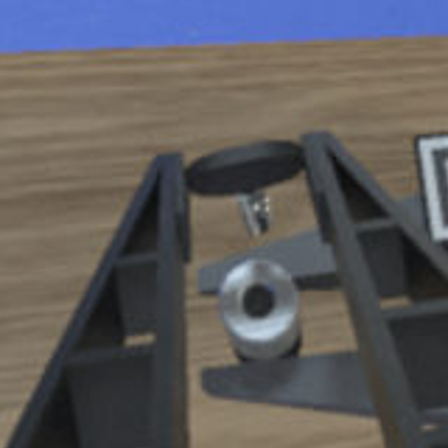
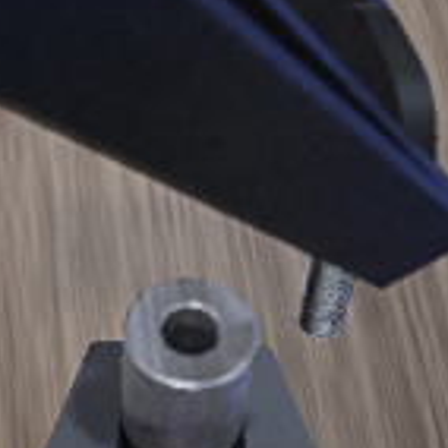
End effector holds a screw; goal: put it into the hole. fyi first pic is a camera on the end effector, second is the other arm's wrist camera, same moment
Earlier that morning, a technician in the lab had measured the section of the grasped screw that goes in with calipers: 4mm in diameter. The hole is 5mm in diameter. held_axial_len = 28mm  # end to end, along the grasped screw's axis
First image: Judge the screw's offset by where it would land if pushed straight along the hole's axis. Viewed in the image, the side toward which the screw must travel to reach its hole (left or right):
Left
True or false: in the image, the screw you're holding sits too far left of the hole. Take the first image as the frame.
False
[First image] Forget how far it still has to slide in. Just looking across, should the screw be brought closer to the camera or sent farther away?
closer
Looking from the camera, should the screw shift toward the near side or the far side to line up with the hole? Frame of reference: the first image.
Near side
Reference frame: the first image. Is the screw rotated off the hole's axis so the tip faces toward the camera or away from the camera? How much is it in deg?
0°
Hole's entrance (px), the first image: [257, 300]
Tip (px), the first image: [257, 222]
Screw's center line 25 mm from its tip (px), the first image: [243, 163]
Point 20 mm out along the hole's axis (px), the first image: [248, 262]
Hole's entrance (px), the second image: [190, 327]
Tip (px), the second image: [317, 321]
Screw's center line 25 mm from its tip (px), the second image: [380, 80]
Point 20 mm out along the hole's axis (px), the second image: [208, 155]
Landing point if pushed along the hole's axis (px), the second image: [312, 340]
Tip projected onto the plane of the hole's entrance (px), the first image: [258, 228]
